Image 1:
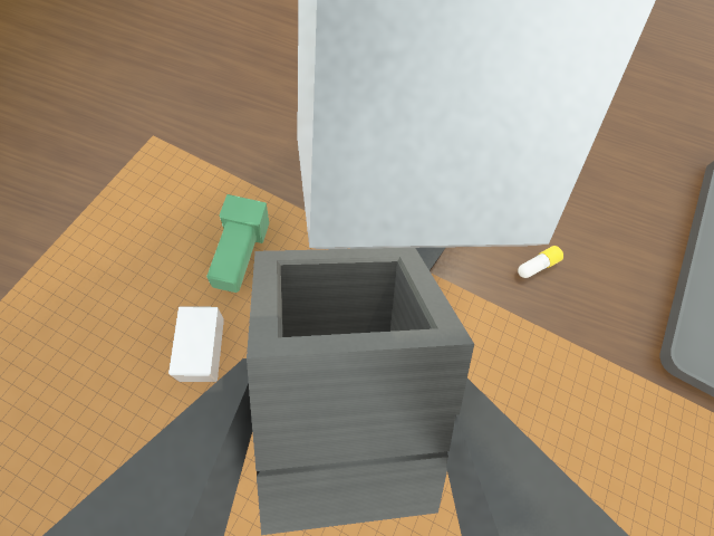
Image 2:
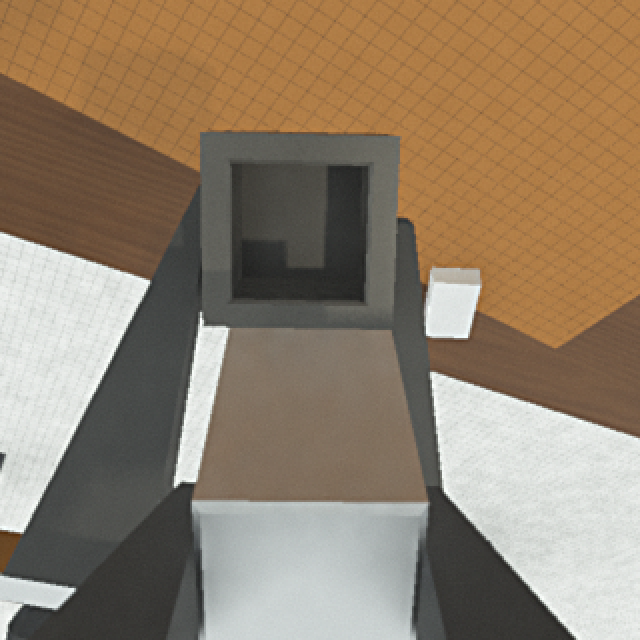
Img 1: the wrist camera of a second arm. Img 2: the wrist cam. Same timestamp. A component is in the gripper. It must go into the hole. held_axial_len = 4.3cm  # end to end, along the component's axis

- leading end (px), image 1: [404, 190]
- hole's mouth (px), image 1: [348, 290]
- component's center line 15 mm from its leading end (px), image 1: [429, 53]
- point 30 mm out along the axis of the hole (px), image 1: [356, 123]
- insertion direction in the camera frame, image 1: [-0.05, 0.88, 0.47]
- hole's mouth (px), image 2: [298, 234]
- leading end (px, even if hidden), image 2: [308, 396]
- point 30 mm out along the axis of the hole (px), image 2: [294, 261]
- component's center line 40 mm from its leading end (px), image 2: [308, 578]
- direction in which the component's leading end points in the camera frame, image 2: [-0.01, -0.41, 0.91]
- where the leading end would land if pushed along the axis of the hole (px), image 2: [310, 350]
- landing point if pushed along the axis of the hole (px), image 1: [386, 367]
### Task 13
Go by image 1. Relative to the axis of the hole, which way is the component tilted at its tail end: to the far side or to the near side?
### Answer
near side
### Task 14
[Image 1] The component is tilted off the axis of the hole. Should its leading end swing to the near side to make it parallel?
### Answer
yes
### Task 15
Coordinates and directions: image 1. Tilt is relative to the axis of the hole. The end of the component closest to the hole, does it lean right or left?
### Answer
It leans left.
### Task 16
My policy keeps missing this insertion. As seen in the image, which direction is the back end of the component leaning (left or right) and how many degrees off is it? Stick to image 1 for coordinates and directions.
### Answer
Right, 3 degrees
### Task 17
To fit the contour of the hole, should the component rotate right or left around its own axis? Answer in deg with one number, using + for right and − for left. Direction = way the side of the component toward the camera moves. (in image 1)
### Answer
0
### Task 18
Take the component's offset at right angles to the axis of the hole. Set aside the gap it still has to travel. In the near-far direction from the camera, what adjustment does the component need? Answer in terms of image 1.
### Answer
Move it farther from the camera.
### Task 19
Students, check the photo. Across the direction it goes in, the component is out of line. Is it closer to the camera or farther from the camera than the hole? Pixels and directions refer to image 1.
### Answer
Closer
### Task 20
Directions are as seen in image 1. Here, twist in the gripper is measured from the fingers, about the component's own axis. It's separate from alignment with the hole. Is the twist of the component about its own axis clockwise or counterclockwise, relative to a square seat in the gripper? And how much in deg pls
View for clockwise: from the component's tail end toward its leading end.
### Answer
0°
